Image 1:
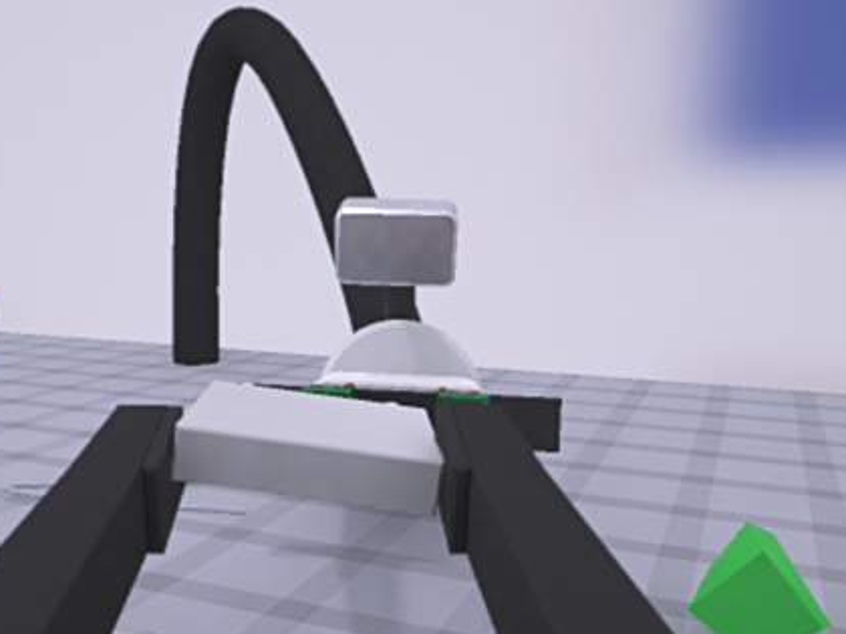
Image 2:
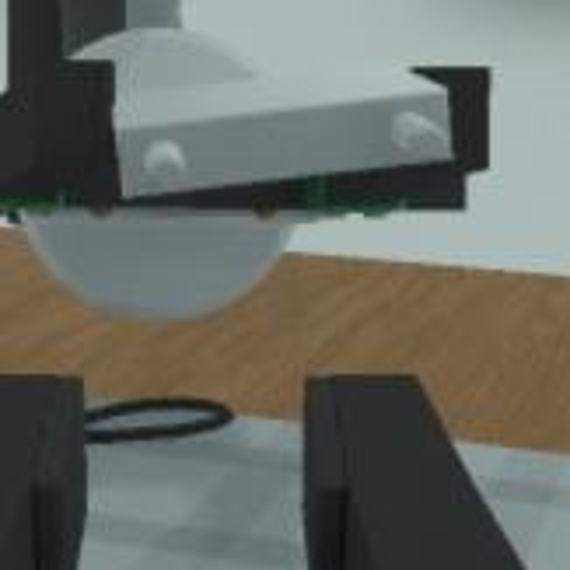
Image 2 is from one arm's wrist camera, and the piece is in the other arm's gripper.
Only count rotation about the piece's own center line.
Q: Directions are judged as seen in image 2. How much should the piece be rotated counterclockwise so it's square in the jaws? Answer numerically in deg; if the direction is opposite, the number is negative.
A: -7.6
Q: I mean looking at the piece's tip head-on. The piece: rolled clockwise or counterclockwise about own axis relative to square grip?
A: Counterclockwise
